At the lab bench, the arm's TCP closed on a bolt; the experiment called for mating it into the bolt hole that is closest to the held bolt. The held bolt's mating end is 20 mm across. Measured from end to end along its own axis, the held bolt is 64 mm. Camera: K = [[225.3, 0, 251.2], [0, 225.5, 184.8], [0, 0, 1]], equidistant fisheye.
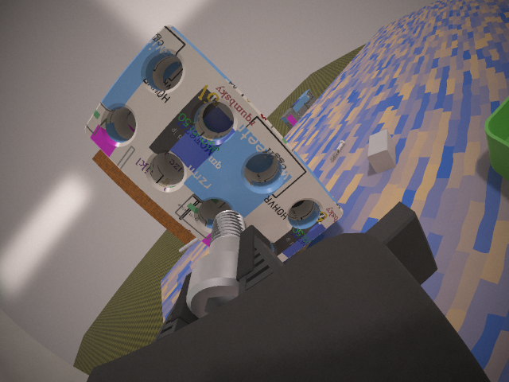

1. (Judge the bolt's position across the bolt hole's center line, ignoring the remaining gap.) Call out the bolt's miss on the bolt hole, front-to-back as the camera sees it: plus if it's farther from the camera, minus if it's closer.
+3.7 mm

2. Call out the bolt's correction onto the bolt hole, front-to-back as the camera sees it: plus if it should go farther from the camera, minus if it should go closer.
-3.7 mm

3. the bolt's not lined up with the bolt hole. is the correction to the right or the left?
to the left

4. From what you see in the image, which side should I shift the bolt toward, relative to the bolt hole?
The left
